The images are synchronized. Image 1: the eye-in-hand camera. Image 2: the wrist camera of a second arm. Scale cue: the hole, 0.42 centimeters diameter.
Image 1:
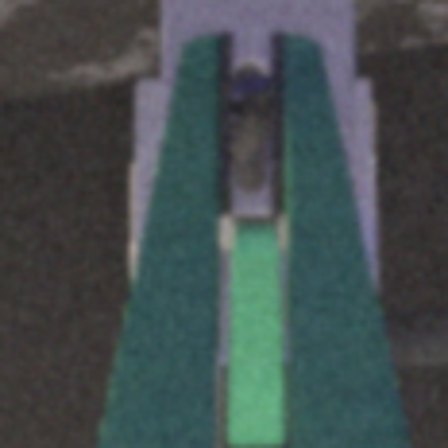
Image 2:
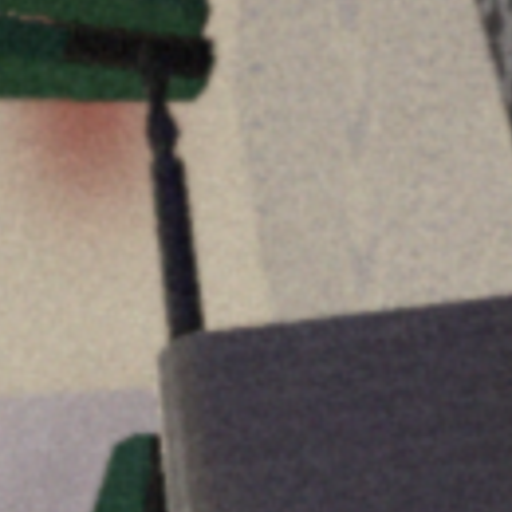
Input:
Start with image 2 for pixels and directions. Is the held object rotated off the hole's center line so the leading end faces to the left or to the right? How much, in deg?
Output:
0 degrees
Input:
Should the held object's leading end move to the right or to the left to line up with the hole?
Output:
right
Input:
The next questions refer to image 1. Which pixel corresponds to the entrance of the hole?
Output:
[249, 77]
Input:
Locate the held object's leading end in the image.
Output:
[250, 179]
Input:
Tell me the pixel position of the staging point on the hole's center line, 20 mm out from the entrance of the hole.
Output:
[248, 39]
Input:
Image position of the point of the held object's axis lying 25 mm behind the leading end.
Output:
[250, 142]
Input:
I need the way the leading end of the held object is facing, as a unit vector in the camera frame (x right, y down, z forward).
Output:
[-0.02, 0.18, 0.98]
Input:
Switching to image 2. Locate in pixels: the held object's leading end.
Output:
[187, 341]
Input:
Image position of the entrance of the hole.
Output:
[355, 406]
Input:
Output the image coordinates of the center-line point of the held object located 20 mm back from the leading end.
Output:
[170, 191]
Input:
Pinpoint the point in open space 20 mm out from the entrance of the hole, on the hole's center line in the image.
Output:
[326, 249]
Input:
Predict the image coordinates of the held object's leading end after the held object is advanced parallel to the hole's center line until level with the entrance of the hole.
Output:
[197, 425]
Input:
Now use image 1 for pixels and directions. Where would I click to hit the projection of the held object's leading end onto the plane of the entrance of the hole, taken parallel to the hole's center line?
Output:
[250, 191]
